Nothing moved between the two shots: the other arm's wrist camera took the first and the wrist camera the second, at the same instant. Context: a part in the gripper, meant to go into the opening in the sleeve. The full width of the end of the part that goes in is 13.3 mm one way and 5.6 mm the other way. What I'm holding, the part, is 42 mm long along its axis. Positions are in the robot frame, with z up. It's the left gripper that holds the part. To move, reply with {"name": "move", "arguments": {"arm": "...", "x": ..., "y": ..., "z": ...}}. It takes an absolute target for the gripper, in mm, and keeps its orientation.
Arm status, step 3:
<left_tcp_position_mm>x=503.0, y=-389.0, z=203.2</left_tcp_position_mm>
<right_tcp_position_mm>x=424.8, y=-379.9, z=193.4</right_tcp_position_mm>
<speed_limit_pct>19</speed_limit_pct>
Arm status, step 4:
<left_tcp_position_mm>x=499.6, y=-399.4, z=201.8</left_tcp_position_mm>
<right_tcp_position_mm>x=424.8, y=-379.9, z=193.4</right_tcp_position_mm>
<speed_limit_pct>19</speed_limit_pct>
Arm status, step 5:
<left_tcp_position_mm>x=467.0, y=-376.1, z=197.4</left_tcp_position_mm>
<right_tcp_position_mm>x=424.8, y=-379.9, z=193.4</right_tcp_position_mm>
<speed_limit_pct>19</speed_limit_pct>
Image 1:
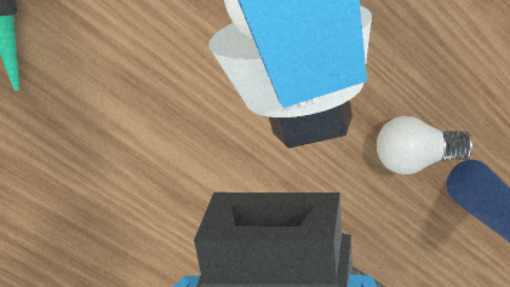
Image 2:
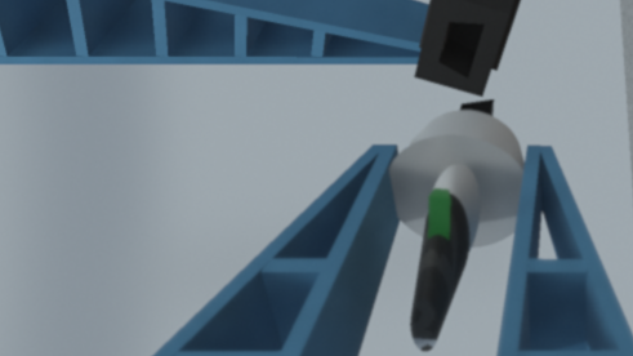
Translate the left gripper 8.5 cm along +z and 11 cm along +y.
{"name": "move", "arguments": {"arm": "left", "x": 467.0, "y": -266.1, "z": 282.4}}
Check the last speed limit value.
19%
